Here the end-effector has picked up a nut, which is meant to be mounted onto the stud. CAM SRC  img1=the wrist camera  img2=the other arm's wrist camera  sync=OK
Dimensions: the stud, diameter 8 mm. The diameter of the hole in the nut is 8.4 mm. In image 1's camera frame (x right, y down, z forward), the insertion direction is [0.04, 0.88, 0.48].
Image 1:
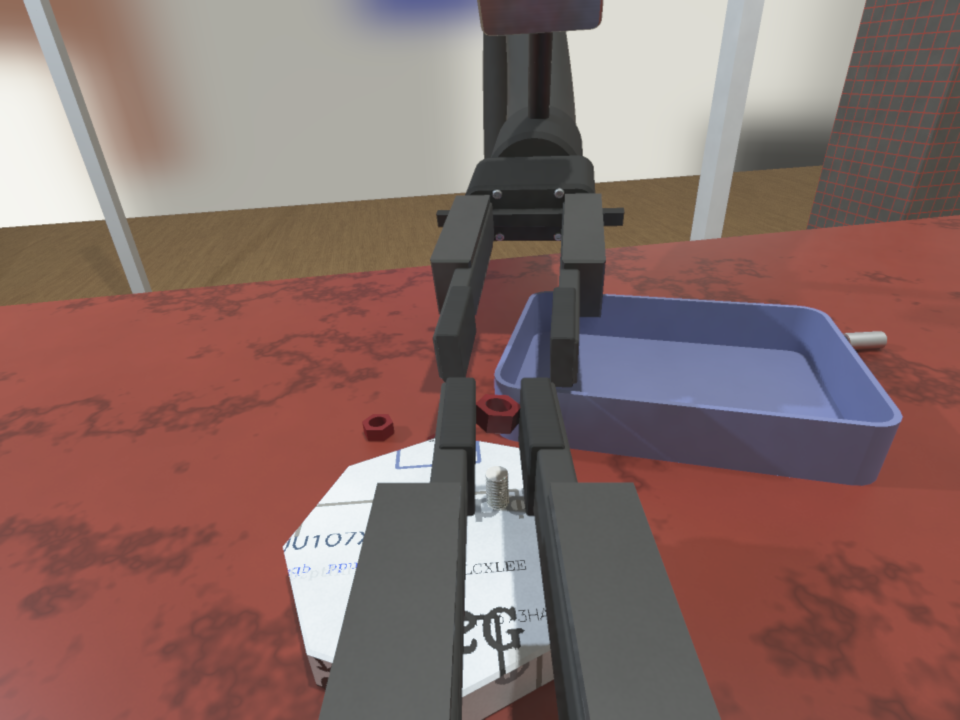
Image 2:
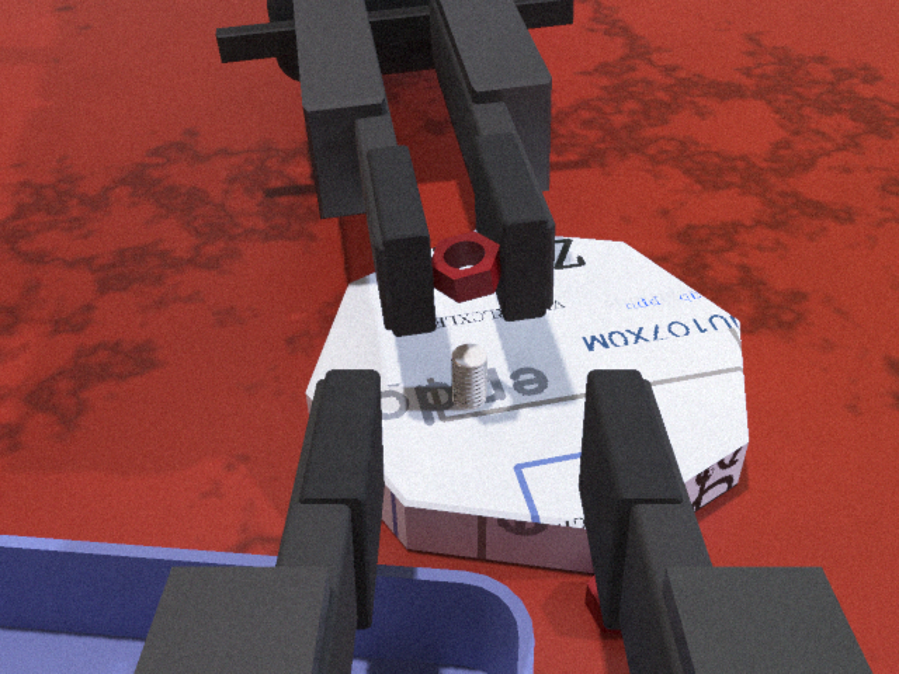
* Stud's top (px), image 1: x=496, y=472
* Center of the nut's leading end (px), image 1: x=496, y=423
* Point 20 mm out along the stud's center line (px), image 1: x=495, y=424
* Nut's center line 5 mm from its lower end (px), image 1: x=498, y=409
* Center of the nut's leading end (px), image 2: x=468, y=279
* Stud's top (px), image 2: x=469, y=354
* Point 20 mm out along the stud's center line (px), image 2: x=469, y=281
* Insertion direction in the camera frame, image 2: [0.01, 0.76, 0.65]
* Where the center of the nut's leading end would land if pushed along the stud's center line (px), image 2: x=468, y=354
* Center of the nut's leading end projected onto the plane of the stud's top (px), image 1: x=497, y=472
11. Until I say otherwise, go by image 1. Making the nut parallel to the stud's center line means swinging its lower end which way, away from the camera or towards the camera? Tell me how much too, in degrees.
Away, 3.3 degrees
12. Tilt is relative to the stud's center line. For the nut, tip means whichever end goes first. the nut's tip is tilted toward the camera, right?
yes
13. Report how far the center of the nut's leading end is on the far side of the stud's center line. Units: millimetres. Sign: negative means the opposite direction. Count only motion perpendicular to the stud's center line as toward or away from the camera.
0.0
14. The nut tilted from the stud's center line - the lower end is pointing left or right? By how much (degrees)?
Left, 8.1 degrees
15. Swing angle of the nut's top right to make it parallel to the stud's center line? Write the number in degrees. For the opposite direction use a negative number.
-8.1
